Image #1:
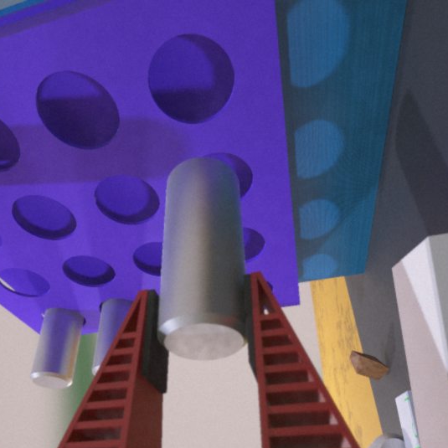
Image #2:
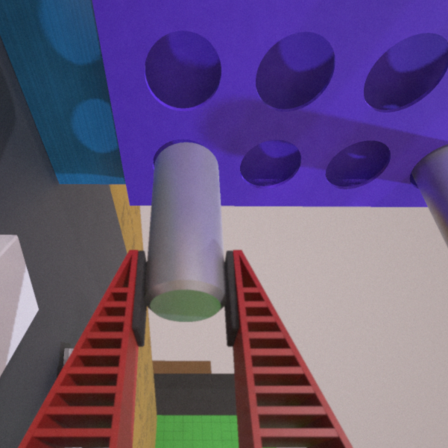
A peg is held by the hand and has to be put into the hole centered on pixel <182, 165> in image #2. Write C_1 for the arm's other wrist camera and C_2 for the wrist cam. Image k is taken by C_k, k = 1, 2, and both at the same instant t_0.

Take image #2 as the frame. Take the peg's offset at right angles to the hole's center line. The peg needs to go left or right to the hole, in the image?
Left

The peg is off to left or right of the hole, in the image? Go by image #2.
Right

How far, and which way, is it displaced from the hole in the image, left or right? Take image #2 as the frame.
1.5 mm right

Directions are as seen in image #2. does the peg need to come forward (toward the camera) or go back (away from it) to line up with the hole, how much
back, 21.4 mm

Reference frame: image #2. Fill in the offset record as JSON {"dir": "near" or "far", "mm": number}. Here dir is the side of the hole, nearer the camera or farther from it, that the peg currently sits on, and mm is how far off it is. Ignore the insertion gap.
{"dir": "near", "mm": 21.4}
